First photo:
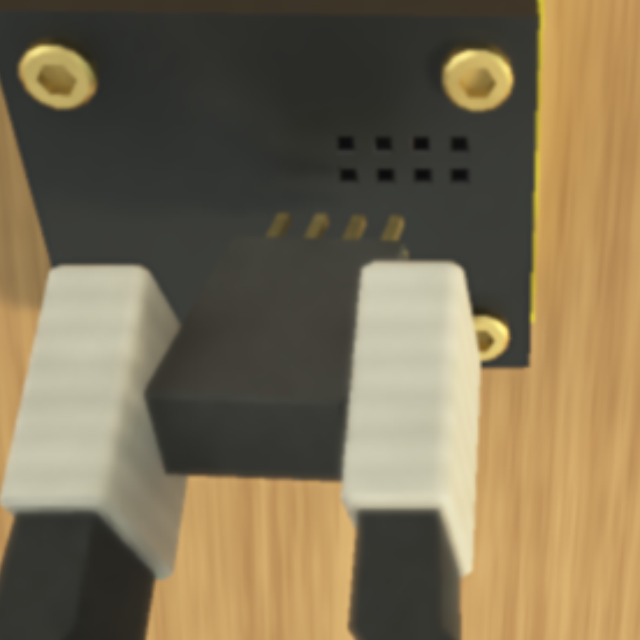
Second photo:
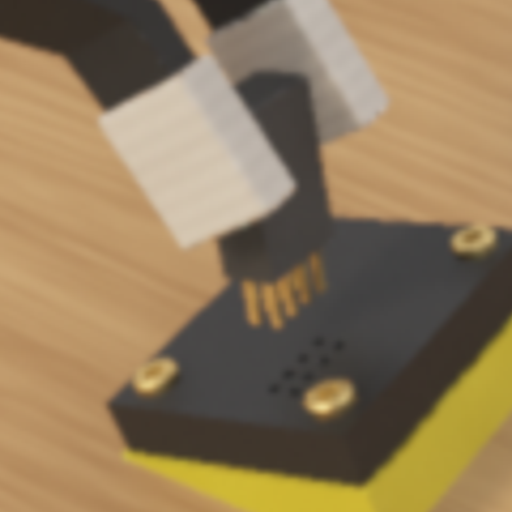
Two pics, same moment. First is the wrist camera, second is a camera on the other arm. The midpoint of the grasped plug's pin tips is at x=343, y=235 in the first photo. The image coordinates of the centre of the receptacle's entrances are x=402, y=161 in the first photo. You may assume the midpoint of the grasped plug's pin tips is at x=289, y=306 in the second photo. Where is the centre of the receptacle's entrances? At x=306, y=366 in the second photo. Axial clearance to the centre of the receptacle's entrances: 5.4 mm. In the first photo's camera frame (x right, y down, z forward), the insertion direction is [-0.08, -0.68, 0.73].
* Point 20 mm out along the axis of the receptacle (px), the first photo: x=396, y=293
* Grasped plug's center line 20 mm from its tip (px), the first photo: x=286, y=360
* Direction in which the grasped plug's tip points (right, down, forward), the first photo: [0.08, -0.60, 0.80]
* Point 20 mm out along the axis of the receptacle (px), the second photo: x=254, y=239
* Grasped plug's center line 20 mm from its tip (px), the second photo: x=263, y=167
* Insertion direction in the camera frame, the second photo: [0.26, 0.77, 0.59]
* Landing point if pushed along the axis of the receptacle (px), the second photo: x=302, y=338
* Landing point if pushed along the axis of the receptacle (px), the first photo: x=346, y=202
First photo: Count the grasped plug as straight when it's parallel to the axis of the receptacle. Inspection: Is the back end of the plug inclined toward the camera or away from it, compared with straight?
The back end is inclined 4° toward the camera.
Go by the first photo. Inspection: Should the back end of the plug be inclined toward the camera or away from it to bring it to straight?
The back end should be inclined 4° away from the camera.
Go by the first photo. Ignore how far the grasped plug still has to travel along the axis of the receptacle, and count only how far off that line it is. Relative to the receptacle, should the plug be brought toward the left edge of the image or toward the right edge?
It should be brought toward the right edge.
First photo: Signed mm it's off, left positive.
5.0 mm
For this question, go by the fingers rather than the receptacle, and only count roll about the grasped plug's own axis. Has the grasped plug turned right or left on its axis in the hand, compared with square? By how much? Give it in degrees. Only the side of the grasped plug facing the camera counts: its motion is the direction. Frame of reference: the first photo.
0°
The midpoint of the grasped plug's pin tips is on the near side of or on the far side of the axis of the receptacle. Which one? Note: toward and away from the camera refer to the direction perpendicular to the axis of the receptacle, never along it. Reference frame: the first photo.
Far side
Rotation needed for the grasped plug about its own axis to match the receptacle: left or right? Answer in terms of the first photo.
Right
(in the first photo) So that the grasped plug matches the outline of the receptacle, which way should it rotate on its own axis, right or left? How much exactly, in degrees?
Right, 4°
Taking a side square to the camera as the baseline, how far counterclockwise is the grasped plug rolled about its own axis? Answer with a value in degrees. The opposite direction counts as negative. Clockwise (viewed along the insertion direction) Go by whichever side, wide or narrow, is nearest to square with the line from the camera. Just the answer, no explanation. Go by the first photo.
28
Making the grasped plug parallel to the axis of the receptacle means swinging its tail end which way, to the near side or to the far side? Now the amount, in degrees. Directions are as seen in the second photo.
Near side, 3°
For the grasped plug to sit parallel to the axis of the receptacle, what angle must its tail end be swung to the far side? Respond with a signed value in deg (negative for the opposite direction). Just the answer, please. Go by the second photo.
-3
